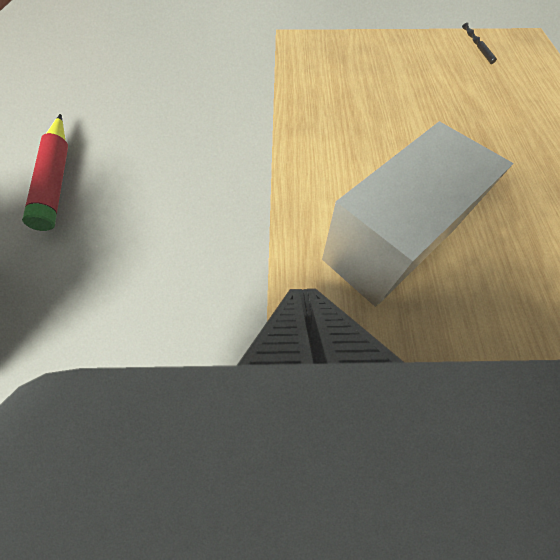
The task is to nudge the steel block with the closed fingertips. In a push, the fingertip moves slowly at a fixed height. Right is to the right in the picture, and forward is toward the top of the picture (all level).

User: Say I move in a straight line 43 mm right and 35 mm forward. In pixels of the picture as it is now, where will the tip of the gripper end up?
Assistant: (384, 240)

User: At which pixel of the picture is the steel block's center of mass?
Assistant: (406, 217)

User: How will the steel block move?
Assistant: It slides along with almost no turn.
